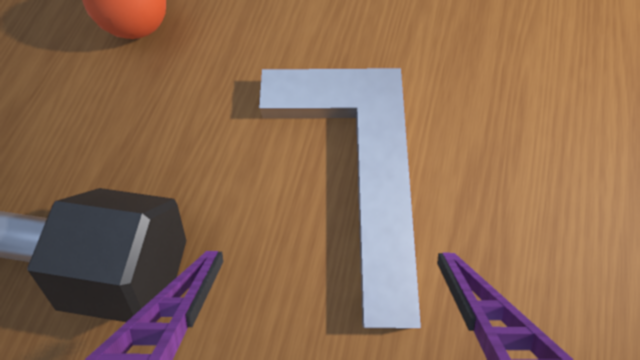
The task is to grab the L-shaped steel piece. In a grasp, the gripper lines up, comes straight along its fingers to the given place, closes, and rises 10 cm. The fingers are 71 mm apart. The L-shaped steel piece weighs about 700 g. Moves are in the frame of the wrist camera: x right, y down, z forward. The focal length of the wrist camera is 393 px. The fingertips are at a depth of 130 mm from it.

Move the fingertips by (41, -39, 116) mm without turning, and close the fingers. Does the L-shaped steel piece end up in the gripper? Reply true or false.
true

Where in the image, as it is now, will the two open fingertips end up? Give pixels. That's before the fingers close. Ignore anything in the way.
(333, 158) and (447, 158)

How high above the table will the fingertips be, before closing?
7 mm

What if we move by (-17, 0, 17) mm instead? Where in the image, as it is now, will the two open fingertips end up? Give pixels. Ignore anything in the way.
(189, 247) and (378, 249)

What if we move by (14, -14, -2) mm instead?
(263, 215) and (482, 216)

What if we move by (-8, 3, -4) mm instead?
(194, 268) and (415, 270)

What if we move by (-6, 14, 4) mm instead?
(209, 295) and (417, 297)
